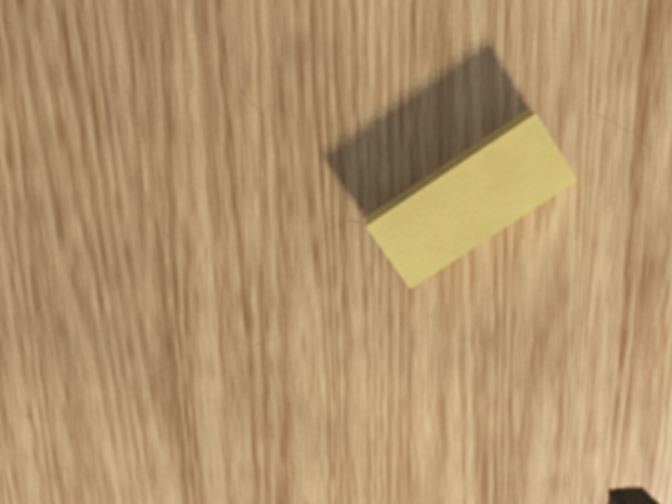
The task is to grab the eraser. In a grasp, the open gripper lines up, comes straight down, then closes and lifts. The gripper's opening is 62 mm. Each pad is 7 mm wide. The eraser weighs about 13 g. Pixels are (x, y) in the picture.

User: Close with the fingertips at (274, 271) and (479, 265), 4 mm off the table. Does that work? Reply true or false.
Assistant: false
